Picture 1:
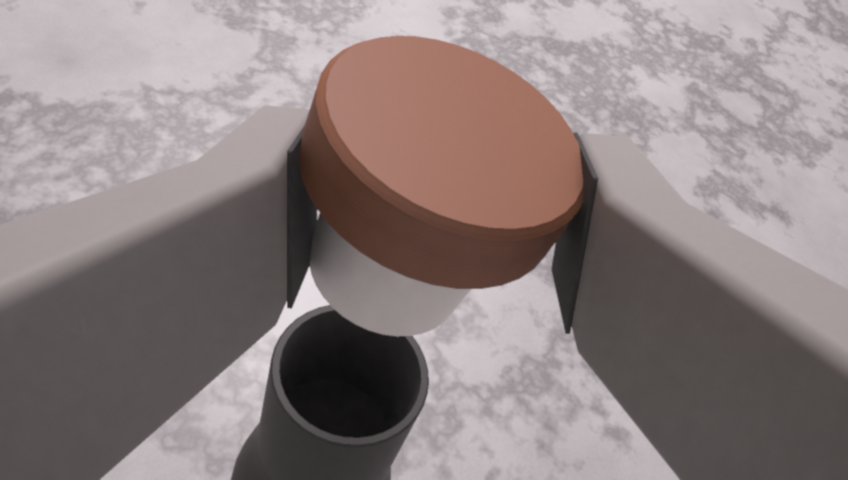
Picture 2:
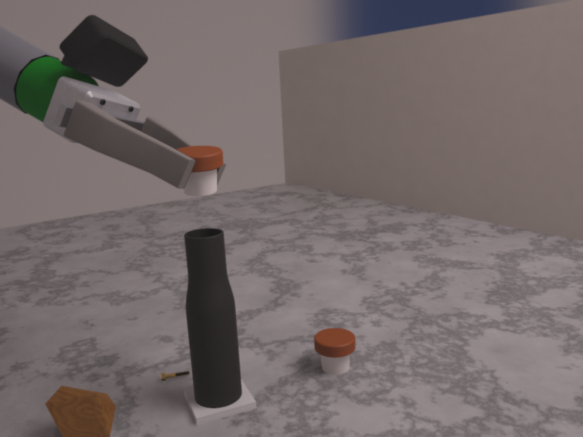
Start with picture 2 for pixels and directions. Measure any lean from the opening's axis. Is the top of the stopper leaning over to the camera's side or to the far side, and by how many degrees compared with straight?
To the camera's side, 7.1 degrees.

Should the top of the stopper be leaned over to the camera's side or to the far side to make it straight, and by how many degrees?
To the far side, 7.1 degrees.

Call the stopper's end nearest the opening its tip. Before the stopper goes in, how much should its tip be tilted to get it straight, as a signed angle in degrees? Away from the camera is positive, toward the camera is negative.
-7.1°
